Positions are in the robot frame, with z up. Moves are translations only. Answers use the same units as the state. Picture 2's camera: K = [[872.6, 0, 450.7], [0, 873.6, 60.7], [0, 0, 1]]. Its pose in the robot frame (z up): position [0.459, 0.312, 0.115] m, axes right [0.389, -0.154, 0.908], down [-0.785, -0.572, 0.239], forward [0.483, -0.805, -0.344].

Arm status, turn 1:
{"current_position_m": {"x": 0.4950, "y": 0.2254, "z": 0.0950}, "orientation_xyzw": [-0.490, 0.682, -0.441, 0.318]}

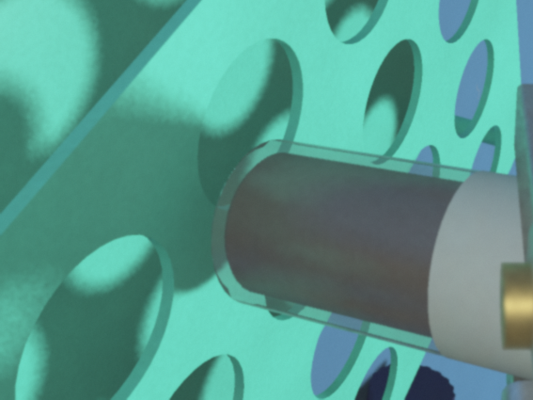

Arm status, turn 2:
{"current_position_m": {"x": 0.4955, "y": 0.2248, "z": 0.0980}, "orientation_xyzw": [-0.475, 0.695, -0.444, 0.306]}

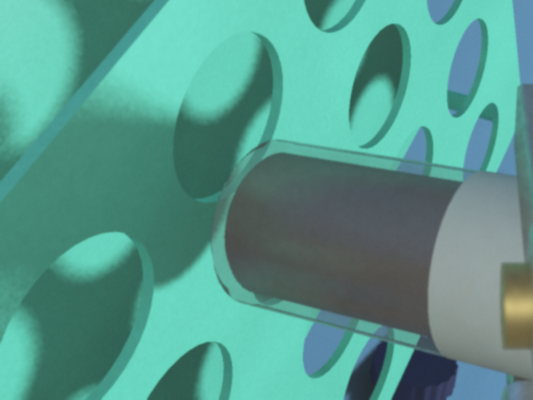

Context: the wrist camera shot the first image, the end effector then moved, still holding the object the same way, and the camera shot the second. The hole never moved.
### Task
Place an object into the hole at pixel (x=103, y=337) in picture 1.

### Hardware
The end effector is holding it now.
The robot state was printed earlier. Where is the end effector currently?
{"x": 0.4955, "y": 0.2248, "z": 0.0980}
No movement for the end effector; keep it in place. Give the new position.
{"x": 0.4955, "y": 0.2248, "z": 0.0980}
